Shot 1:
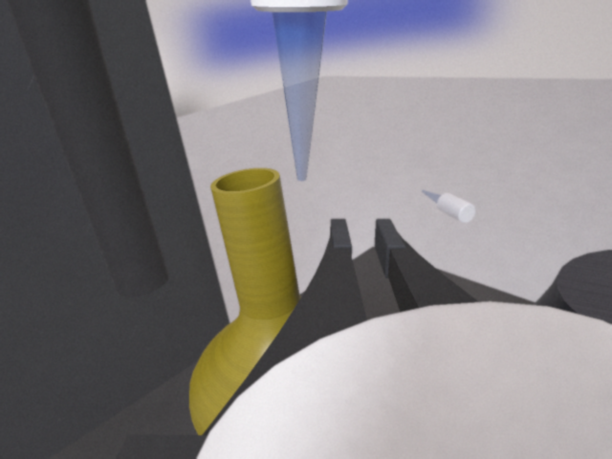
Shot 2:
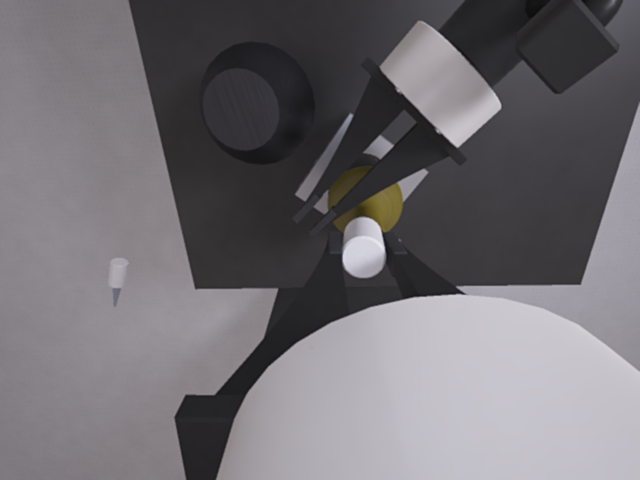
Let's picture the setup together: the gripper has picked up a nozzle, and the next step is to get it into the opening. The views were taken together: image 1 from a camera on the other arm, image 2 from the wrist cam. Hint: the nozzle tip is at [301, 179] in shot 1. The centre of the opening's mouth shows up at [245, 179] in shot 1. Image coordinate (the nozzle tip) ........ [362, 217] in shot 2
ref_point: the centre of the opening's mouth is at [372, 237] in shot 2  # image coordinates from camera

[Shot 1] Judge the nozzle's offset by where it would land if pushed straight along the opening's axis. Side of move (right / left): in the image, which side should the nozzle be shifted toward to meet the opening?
Left

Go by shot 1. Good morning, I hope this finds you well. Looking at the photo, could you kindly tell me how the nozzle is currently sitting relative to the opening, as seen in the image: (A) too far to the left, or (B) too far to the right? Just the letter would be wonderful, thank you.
B

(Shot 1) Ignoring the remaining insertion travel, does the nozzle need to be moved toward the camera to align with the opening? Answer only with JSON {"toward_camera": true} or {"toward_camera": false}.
{"toward_camera": false}

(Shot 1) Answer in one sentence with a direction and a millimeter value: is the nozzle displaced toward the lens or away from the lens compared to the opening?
It is displaced 7.9 mm toward the lens.

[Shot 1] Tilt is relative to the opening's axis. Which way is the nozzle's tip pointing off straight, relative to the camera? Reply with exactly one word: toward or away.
away

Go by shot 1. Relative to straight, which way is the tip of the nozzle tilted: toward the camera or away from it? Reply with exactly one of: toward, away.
away

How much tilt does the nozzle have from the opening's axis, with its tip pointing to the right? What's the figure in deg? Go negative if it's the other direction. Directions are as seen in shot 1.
-7

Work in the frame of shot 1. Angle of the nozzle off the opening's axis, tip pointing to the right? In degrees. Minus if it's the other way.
-7
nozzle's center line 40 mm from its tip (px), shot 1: [299, 5]
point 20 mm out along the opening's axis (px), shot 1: [229, 105]
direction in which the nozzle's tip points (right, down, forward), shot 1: [0.01, 0.88, 0.48]
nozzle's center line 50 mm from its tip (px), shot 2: [362, 240]
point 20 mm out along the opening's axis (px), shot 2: [375, 250]
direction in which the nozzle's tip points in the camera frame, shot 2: [0.11, -0.31, 0.94]
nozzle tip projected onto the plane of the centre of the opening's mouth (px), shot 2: [362, 217]
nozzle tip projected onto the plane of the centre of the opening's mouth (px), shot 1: [302, 180]

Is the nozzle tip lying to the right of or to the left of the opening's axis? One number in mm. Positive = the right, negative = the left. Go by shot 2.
-4.0

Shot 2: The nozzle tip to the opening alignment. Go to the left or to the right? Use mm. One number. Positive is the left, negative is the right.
-4.0
